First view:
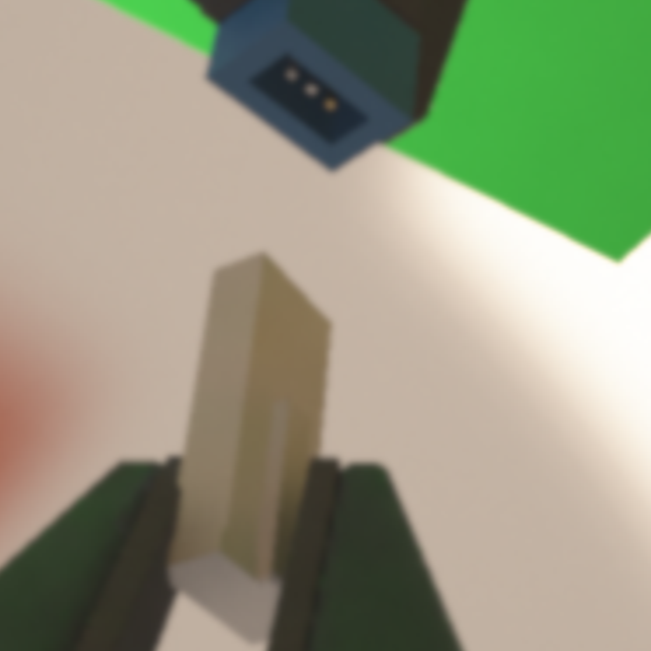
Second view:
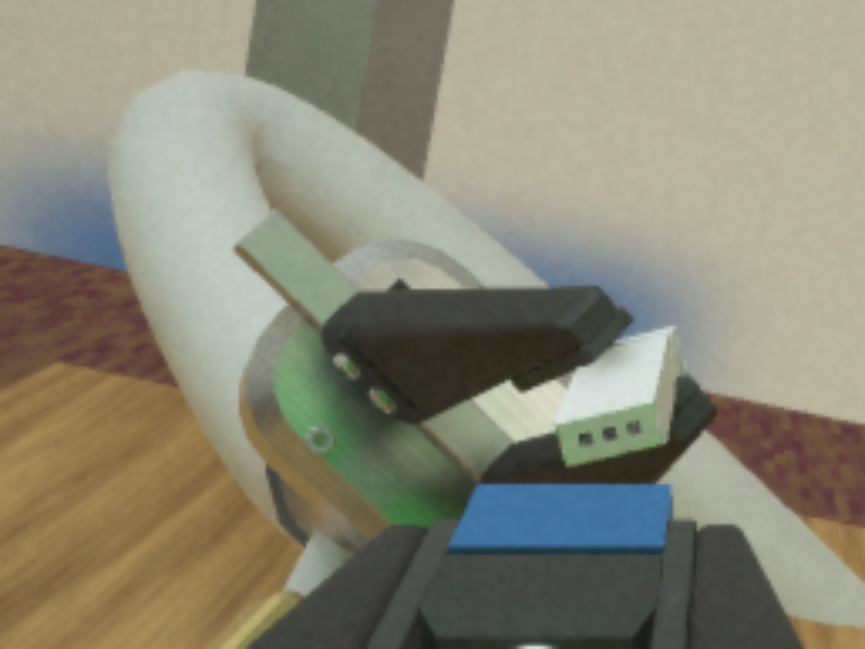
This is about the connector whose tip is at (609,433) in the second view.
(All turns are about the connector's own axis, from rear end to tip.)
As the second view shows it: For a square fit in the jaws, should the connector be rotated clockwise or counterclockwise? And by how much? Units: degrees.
Counterclockwise, 29°
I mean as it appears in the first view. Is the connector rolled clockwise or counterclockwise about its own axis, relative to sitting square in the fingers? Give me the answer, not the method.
Counterclockwise
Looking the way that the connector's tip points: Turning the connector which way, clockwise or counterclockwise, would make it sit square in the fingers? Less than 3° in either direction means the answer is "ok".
Clockwise
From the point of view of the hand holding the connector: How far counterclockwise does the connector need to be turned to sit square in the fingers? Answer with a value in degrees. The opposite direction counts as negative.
-29
